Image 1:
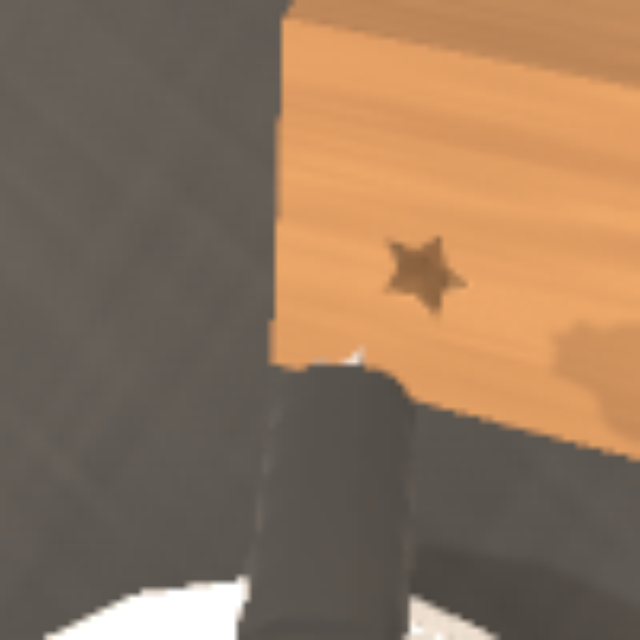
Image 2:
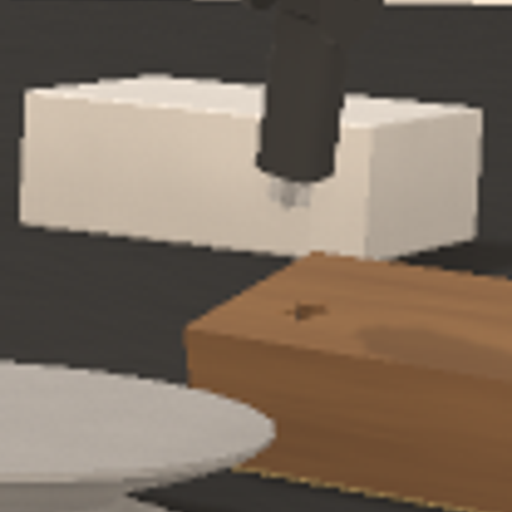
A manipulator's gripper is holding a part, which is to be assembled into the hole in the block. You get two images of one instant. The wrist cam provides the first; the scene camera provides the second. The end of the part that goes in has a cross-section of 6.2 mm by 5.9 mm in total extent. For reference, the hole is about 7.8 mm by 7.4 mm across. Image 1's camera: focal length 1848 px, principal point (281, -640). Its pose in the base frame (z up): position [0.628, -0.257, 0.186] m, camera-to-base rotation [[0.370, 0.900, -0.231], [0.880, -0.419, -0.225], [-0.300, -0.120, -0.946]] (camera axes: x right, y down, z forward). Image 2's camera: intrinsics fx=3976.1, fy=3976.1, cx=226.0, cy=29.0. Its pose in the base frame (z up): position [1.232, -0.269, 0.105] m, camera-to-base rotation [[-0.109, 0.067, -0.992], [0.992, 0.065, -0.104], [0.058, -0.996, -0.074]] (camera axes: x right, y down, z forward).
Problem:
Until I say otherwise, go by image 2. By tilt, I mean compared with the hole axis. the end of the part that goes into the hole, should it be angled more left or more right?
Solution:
right

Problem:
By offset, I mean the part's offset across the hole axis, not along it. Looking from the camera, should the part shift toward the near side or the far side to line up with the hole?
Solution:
Near side

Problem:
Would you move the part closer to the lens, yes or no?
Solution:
Yes

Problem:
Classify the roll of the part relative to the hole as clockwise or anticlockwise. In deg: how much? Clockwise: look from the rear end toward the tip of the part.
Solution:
4.3 degrees anticlockwise

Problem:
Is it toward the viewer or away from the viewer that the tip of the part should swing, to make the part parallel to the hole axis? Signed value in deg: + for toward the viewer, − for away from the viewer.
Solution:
4.5

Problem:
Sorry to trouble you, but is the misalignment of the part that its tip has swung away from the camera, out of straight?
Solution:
Yes

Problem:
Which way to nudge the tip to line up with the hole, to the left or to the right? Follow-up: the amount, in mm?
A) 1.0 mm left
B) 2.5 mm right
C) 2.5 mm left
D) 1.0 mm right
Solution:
D
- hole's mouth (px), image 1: (423, 275)
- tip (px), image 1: (348, 384)
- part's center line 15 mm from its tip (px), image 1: (335, 522)
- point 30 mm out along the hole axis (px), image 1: (318, 535)
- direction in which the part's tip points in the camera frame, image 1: [0.10, -0.09, 0.99]
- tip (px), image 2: (289, 201)
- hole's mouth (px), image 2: (307, 310)
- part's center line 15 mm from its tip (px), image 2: (303, 105)
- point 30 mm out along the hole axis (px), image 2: (287, 113)
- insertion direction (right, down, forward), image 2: [0.10, 0.95, 0.29]
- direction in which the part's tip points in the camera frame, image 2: [-0.12, 0.93, 0.35]
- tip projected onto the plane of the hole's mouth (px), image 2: (300, 306)
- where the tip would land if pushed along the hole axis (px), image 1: (402, 260)
